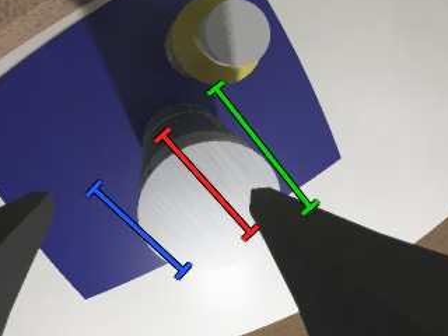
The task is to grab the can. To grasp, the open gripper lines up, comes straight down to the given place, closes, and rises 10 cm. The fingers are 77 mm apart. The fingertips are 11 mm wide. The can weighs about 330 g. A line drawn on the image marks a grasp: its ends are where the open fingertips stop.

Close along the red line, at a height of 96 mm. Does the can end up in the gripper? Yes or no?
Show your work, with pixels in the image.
Open fingertips: (162, 135) and (250, 232)
Way in: clear.
The fingers overlap it by 26 mm from their tips.
Width at the pads: 65 mm
Once gripped, the pads press on it head-on.
Weight: about 330 g
Center of mass: (193, 168), 3 mm horizontally from the middle of where it's gripped
The pads can hold that.
Answer: Yes
